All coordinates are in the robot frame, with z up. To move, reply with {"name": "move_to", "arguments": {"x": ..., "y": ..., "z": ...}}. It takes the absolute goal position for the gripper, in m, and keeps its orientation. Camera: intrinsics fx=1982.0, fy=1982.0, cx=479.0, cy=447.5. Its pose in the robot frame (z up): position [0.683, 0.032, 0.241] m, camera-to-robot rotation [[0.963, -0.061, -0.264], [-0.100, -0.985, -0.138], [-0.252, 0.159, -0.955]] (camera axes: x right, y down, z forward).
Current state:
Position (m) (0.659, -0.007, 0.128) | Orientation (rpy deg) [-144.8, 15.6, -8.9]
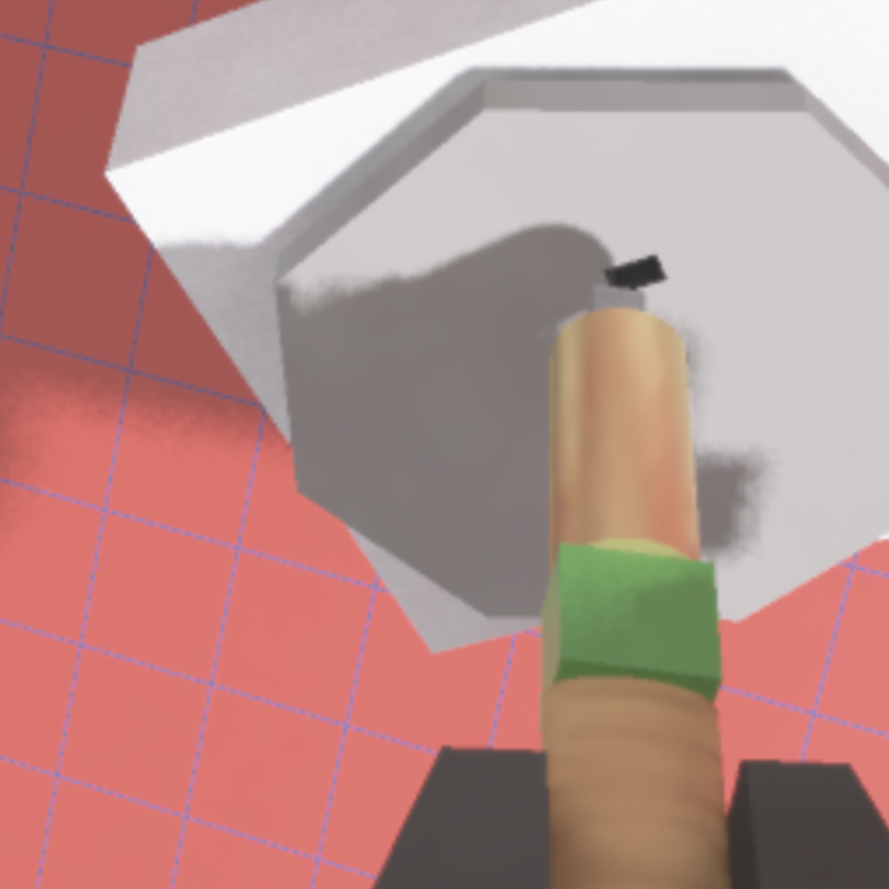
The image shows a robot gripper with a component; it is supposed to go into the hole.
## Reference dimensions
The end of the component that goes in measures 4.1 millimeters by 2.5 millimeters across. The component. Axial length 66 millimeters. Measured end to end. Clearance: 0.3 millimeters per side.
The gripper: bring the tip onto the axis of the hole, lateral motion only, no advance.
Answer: {"name": "move_to", "arguments": {"x": 0.660, "y": -0.010, "z": 0.126}}

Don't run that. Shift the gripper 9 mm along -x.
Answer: {"name": "move_to", "arguments": {"x": 0.650, "y": -0.007, "z": 0.128}}

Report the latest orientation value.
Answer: [-144.8, 15.6, -8.9]
